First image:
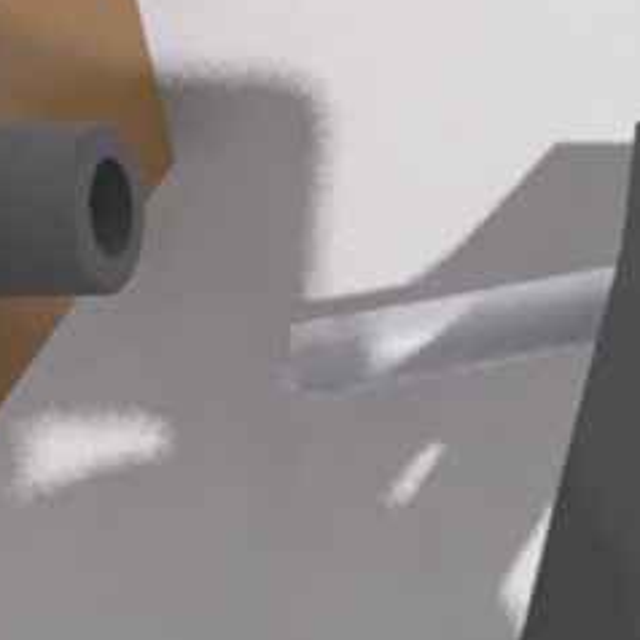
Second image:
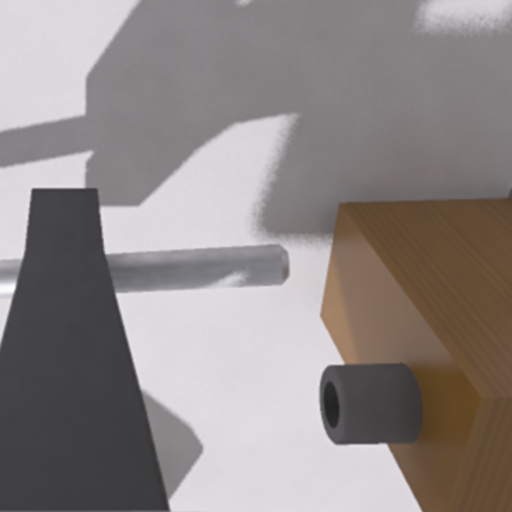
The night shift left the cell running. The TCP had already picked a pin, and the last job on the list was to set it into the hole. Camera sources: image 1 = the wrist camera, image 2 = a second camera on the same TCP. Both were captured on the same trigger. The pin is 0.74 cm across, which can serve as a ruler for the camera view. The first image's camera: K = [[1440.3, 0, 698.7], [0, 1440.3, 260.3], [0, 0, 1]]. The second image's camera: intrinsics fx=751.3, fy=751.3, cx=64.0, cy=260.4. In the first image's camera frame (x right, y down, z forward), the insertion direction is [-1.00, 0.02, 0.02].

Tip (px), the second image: (288, 264)
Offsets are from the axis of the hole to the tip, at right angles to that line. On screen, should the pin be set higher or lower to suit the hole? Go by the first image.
higher
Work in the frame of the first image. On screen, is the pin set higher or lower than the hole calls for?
lower
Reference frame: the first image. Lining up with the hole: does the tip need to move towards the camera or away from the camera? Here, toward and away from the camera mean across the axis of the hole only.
Towards
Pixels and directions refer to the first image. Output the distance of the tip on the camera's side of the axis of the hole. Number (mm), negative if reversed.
-21.4
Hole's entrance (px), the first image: (111, 207)
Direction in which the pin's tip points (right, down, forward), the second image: [0.98, -0.06, -0.17]
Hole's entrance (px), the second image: (331, 404)
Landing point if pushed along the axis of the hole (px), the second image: (331, 263)
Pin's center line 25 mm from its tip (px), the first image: (542, 317)
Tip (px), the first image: (287, 364)
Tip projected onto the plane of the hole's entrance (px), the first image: (208, 366)
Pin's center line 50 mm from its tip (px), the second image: (15, 278)
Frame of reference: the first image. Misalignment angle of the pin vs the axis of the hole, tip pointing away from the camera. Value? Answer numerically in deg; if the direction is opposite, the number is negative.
-3
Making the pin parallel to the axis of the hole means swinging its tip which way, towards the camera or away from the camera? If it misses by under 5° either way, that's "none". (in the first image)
none
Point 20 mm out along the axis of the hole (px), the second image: (220, 407)
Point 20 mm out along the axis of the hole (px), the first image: (354, 201)
